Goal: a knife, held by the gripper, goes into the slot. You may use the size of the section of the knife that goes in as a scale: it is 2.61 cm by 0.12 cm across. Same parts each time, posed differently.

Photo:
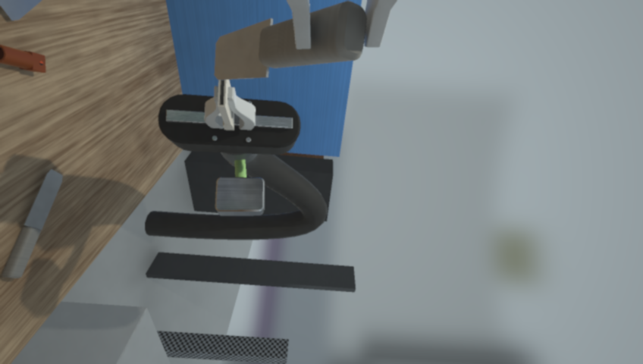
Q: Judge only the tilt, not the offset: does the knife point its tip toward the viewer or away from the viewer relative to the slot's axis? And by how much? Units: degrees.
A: away, 28°
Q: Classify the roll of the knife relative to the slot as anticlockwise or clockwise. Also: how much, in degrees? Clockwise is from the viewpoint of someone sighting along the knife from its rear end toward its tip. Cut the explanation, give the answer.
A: anticlockwise, 1°
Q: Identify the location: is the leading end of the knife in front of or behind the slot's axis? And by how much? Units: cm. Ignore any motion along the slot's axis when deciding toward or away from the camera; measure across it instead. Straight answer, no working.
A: behind, 0.4 cm
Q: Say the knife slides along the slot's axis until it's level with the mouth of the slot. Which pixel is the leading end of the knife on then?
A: (222, 82)
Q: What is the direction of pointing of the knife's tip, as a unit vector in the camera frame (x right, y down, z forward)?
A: [-0.61, -0.24, 0.76]
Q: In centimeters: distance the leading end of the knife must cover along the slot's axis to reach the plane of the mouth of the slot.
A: 3.5 cm

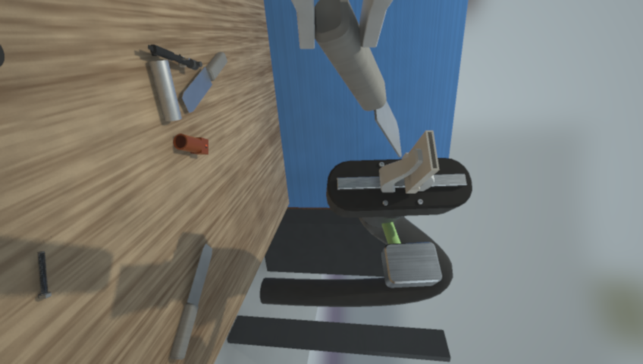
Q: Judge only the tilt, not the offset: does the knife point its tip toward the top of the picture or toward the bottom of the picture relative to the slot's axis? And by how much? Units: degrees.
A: up, 4°
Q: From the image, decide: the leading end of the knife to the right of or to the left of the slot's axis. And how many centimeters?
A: left, 2.3 cm
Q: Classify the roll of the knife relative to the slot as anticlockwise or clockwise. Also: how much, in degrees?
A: 0°
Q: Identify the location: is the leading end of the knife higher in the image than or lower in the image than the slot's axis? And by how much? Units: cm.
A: higher, 0.5 cm
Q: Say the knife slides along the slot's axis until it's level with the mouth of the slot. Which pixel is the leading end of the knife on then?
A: (399, 143)
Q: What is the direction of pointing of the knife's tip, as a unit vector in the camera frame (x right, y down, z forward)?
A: [0.40, 0.20, 0.89]
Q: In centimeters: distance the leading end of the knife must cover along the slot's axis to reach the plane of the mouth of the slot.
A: 0.1 cm

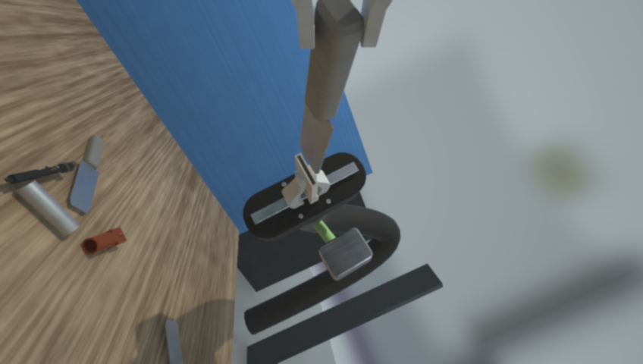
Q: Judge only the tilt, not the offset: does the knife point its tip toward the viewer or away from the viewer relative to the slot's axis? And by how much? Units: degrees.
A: toward, 3°
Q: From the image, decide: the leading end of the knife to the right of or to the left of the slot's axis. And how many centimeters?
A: right, 0.2 cm
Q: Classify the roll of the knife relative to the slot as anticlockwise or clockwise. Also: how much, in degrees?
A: anticlockwise, 1°
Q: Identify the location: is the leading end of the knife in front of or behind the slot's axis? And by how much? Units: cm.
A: in front, 0.2 cm
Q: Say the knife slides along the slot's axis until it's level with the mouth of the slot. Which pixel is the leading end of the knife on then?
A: (308, 172)
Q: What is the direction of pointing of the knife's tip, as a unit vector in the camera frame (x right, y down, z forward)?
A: [-0.12, 0.31, 0.94]
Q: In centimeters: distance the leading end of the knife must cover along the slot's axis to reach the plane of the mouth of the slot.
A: Can't tell exactly at this size: about 0.9 to 3.5 cm. A closer look would help.

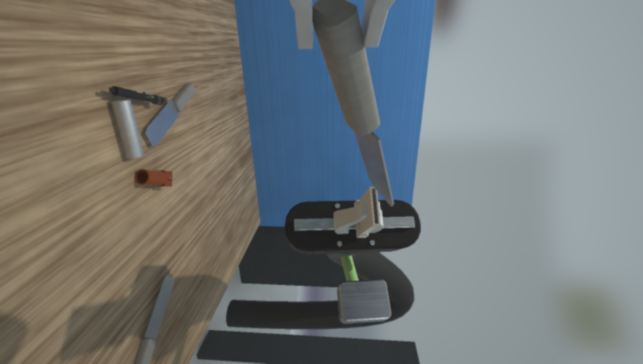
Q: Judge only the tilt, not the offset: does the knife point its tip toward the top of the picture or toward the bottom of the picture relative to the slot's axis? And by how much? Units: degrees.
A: down, 13°
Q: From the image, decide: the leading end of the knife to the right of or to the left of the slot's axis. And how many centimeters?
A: left, 0.2 cm
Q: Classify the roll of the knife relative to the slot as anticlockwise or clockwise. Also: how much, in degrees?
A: anticlockwise, 30°
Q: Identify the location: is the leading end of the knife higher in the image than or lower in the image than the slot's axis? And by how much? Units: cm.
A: lower, 0.1 cm
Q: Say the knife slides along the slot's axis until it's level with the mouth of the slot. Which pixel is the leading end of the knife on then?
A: (372, 206)
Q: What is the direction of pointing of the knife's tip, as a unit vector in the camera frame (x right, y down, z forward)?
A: [0.29, 0.51, 0.81]
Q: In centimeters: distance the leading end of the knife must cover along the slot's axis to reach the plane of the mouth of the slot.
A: 3.0 cm

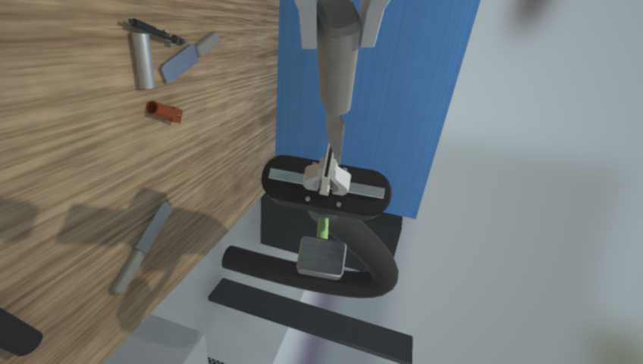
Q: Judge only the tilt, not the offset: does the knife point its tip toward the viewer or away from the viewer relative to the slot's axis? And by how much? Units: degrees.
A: 0°
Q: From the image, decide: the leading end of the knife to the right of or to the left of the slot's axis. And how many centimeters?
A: right, 0.3 cm
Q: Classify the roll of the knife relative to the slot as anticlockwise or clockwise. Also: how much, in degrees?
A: anticlockwise, 29°
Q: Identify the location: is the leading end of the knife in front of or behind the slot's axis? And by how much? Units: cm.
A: 0.0 cm
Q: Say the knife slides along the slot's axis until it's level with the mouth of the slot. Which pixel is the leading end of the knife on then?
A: (332, 161)
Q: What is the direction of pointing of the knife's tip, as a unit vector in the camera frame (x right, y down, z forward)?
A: [0.03, 0.24, 0.97]
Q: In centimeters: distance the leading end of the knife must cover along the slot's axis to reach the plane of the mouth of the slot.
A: Can't tell exactly at this size: about 0.7 to 3.2 cm. A closer look would help.
